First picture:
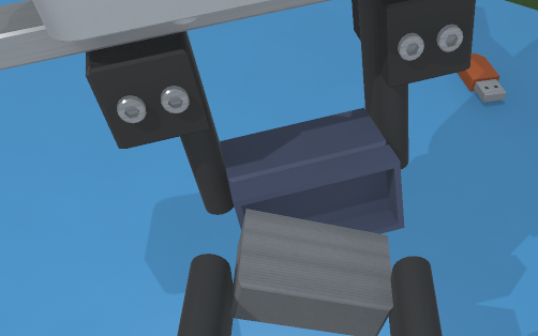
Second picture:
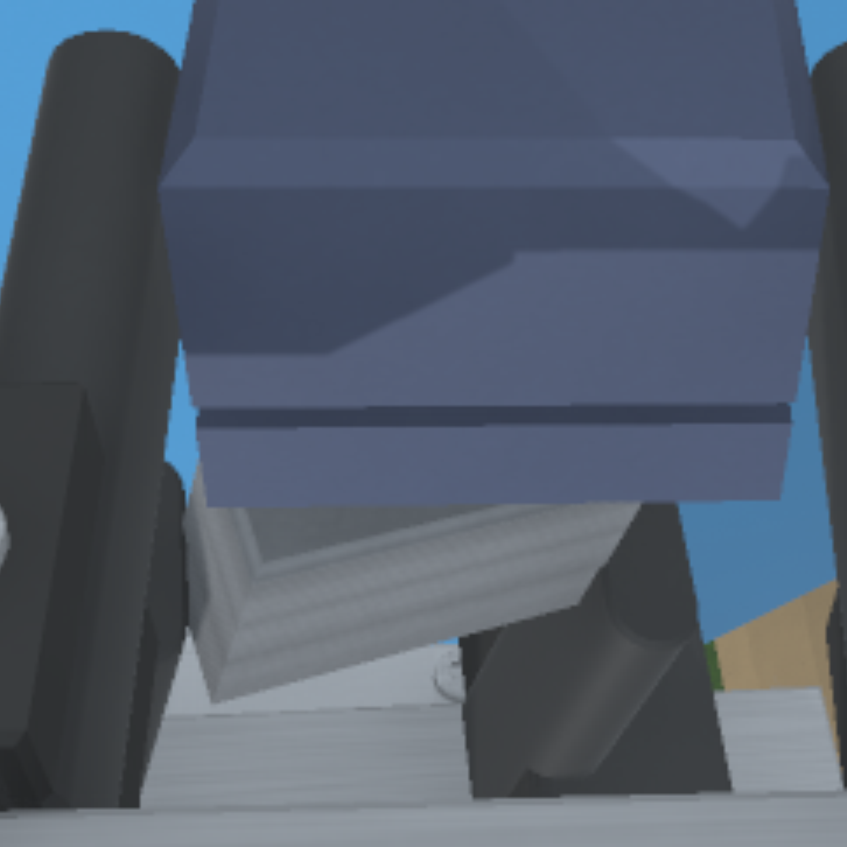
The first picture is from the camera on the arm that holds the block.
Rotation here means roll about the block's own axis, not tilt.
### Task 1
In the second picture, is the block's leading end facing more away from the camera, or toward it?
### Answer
toward
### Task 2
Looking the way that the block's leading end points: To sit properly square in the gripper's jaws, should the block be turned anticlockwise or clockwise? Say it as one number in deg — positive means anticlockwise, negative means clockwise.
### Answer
13.6
